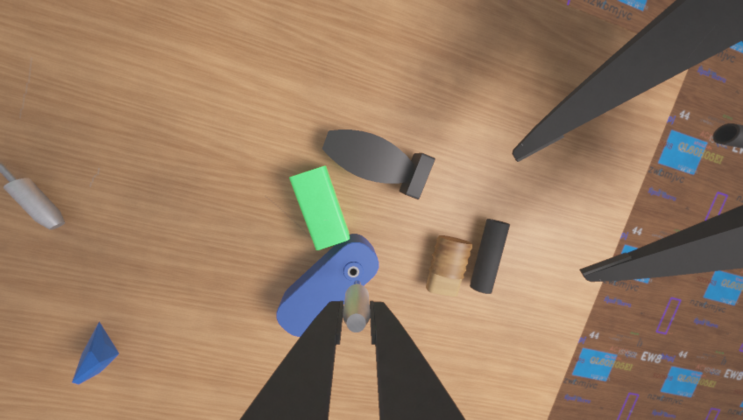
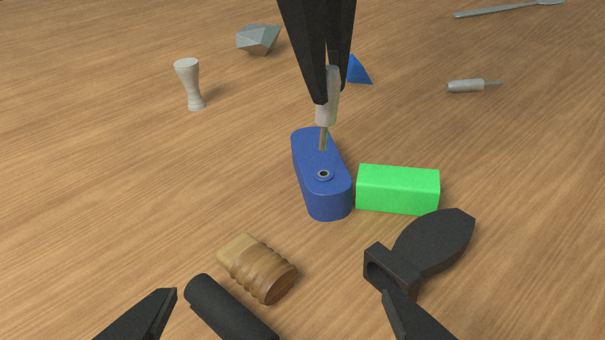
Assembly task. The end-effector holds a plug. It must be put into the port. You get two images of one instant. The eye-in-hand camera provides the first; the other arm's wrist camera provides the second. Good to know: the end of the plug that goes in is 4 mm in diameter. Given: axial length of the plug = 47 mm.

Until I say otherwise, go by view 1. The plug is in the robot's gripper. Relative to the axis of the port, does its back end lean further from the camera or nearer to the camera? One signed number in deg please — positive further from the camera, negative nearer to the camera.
-6.7

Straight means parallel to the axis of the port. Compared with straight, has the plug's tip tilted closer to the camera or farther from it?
Farther from the camera.

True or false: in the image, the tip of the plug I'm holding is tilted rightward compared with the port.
True

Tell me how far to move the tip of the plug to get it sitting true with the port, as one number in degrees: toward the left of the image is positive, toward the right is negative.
3.0°

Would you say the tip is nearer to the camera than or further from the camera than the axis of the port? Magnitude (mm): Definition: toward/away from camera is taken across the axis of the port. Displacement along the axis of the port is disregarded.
0.1 mm nearer

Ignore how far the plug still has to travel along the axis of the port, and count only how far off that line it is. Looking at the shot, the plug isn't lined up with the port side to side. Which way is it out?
Right

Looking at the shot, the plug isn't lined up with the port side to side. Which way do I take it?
Left
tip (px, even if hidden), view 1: (357, 283)
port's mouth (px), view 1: (353, 271)
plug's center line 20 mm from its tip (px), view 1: (356, 297)
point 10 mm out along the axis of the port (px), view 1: (354, 278)
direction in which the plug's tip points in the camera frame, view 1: [-0.04, -0.06, 1.00]
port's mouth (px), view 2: (323, 173)
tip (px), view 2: (322, 150)
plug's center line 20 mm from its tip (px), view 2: (325, 117)
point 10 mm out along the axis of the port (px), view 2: (323, 159)
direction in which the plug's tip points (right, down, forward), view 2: [-0.06, 0.79, 0.61]
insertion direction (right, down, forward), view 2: [0.07, 0.79, 0.61]
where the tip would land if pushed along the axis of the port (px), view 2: (323, 174)
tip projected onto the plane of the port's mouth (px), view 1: (355, 271)

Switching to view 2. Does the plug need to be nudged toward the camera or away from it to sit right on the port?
Away from it
